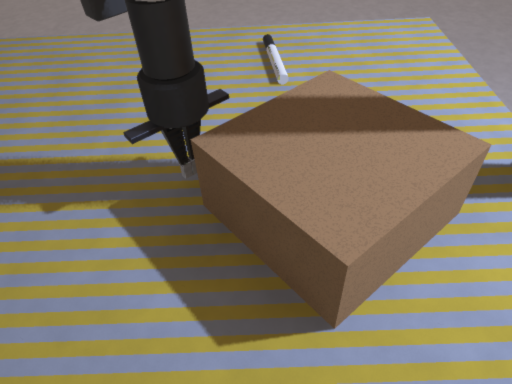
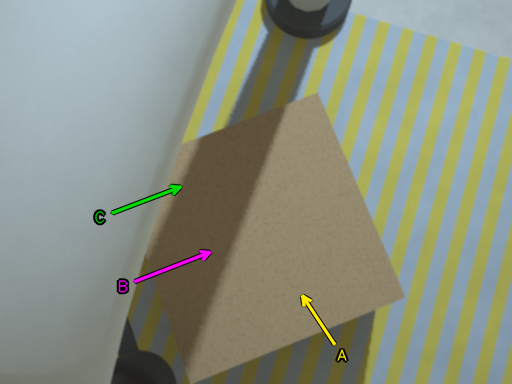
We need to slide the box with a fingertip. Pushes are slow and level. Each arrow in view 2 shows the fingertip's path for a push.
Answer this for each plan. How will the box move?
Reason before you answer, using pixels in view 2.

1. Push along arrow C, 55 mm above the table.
Center of mass: (257, 235)
Path: (112, 212) to (179, 187)
Looking along the push, its line passes 63 mm left of the center of mass.
Pushing on the left turns it clockwise.
Answer: It slides, and turns clockwise by about 10° (seen from above).
